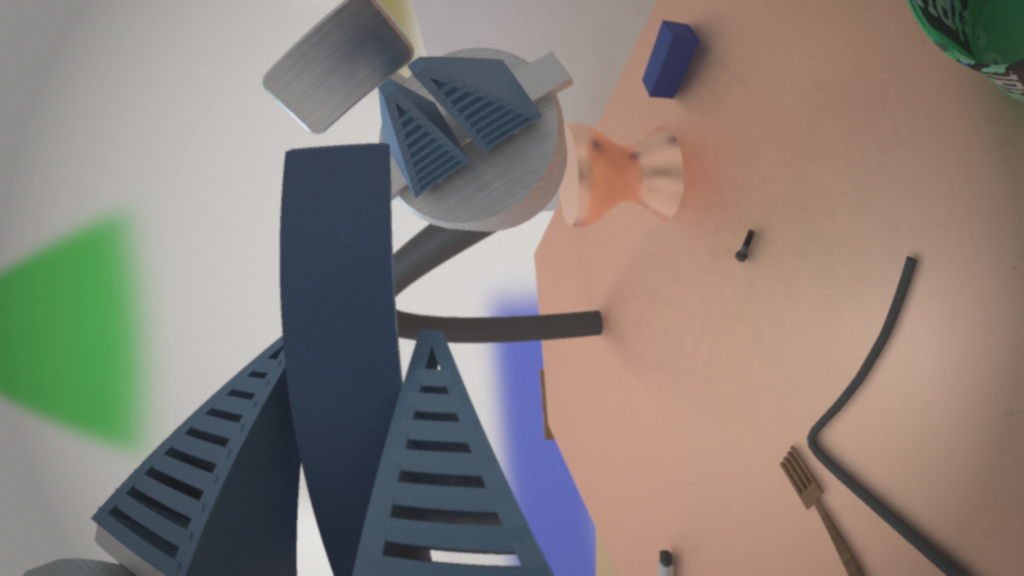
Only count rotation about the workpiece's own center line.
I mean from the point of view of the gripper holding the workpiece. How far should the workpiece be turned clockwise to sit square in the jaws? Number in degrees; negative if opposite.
-18
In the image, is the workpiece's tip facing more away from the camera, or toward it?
away
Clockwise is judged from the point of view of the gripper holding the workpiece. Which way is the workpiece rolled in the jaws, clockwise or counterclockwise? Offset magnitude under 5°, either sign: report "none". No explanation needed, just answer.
clockwise
